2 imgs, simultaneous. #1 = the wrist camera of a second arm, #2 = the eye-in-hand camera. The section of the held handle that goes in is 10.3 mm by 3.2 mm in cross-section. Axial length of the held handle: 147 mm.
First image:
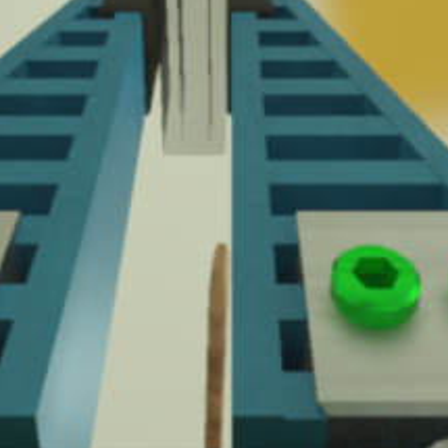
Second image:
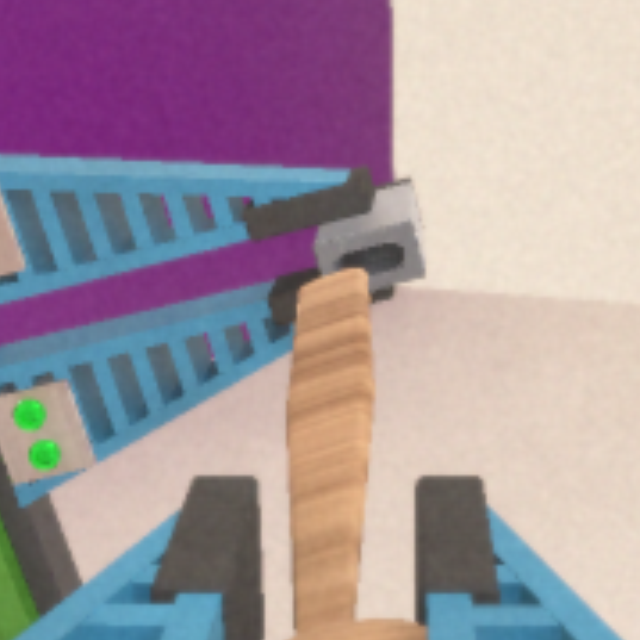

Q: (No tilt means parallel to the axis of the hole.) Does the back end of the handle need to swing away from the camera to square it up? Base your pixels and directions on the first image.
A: No
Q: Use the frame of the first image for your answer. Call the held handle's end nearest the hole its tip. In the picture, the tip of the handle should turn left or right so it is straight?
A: left
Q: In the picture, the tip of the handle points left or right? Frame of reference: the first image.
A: right
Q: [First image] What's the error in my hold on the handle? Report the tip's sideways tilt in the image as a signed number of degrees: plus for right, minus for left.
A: 2°
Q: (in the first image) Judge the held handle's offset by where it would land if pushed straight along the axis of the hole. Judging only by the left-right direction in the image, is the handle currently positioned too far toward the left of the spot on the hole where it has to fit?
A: No
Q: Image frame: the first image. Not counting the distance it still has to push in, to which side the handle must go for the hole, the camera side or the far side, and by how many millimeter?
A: To the far side, 4.1 mm.
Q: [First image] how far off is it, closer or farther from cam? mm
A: closer, 4.1 mm
